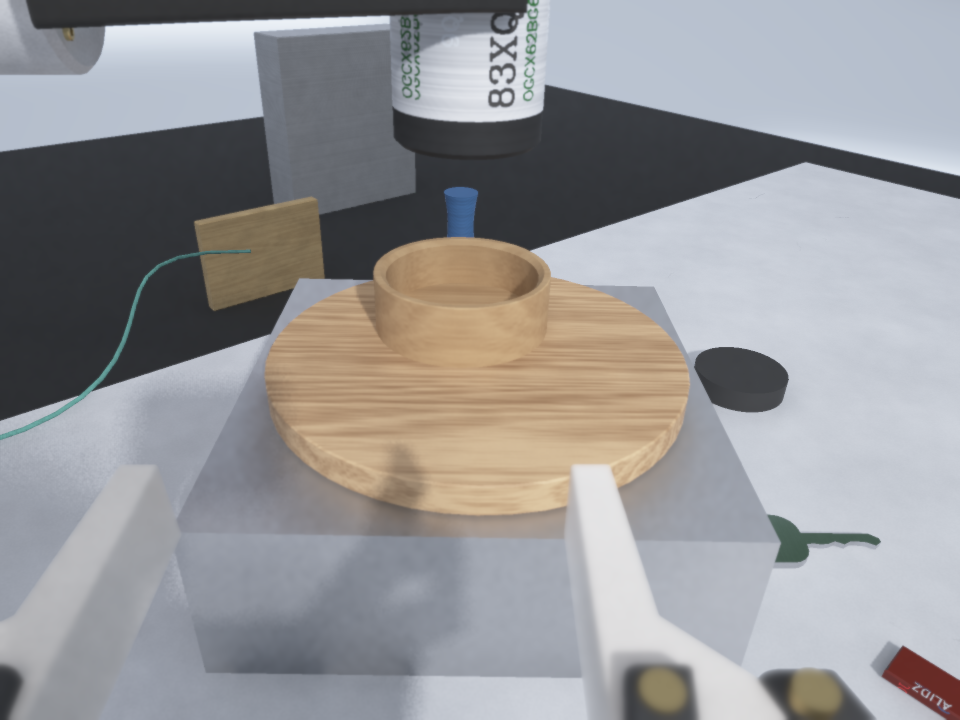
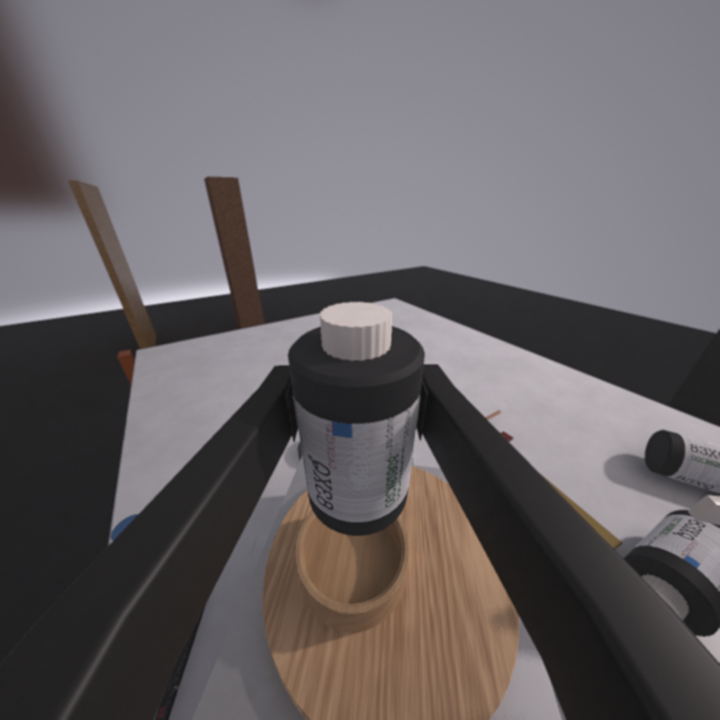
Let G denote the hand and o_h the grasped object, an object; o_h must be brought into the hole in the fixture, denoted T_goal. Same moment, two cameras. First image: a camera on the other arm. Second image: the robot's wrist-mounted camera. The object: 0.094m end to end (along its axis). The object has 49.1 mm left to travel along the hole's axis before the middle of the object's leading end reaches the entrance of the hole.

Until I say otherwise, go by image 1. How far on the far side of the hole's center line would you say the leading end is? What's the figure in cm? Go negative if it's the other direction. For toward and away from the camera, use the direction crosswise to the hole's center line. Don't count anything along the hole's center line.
-0.34

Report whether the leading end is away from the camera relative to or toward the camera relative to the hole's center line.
toward
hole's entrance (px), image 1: (462, 268)
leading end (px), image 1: (467, 141)
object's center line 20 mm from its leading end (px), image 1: (468, 80)
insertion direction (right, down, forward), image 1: [-0.03, 0.86, 0.51]
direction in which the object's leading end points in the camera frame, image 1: [-0.03, 0.86, 0.51]
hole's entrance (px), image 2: (352, 541)
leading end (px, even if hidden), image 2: (357, 487)
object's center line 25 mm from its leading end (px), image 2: (357, 453)
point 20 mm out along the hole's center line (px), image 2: (351, 521)
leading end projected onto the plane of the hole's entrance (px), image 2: (358, 540)
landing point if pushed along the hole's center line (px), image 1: (465, 272)

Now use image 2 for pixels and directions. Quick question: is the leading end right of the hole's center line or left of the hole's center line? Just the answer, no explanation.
right

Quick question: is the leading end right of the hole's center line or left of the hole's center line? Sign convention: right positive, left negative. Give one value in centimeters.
0.35
